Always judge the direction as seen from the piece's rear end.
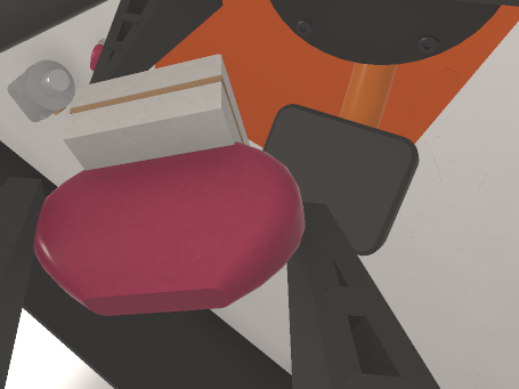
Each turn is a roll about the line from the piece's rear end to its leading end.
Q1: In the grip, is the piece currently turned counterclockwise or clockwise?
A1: Counterclockwise
